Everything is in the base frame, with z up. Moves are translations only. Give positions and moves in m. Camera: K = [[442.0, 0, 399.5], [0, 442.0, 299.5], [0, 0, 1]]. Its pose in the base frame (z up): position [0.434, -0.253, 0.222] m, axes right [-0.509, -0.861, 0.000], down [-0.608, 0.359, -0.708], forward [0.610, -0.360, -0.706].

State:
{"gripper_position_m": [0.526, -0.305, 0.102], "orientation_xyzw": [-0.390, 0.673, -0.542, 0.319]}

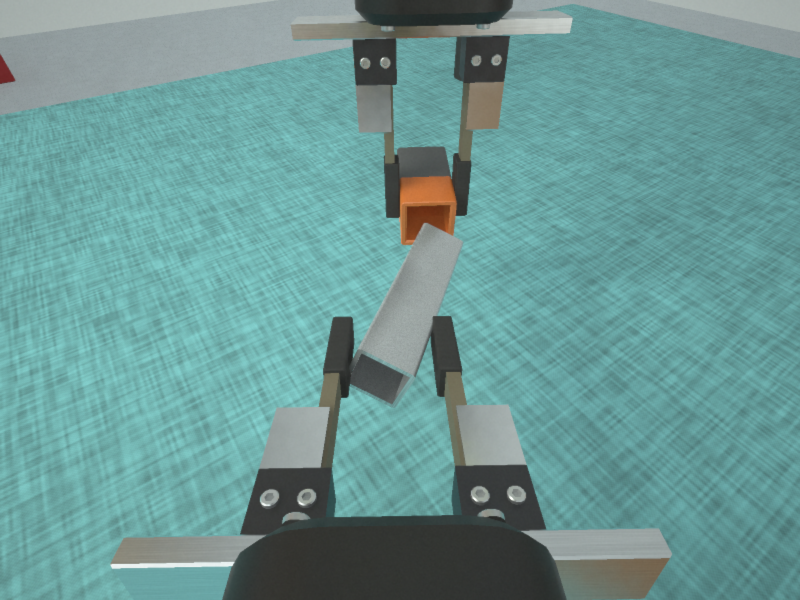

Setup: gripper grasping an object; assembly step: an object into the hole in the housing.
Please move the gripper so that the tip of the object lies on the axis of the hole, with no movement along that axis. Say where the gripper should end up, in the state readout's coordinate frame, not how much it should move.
[0.527, -0.303, 0.100]
